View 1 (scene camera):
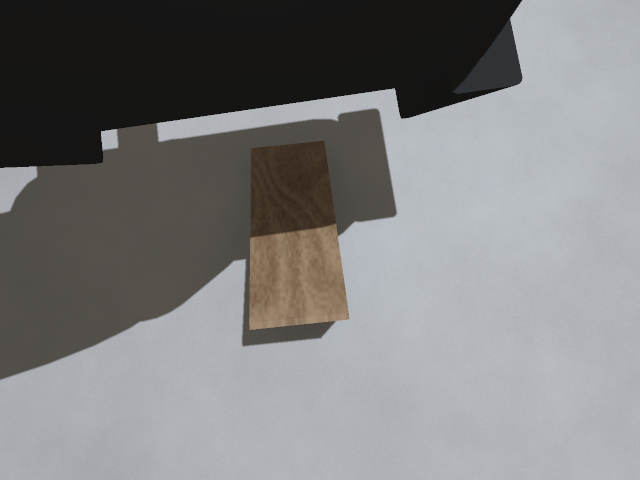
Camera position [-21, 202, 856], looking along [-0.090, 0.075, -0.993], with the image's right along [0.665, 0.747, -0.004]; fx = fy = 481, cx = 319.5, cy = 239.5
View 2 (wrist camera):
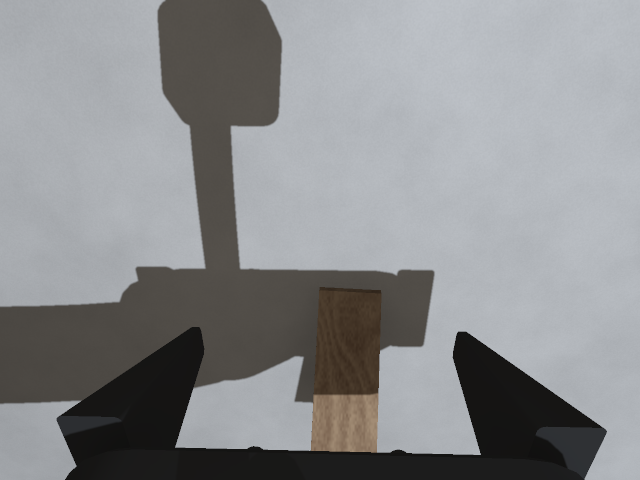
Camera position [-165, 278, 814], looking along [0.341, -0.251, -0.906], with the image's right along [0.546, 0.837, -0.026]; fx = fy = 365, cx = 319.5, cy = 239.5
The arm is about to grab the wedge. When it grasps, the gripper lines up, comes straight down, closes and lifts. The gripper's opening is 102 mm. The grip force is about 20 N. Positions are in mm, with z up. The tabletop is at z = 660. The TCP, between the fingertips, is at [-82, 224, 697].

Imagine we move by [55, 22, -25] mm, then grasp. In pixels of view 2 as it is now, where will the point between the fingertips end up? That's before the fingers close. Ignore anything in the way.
[423, 363]

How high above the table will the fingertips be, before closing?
12 mm

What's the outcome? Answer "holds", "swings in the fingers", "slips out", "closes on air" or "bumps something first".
bumps something first

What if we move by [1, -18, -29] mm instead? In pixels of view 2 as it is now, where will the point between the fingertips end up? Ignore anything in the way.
[297, 318]
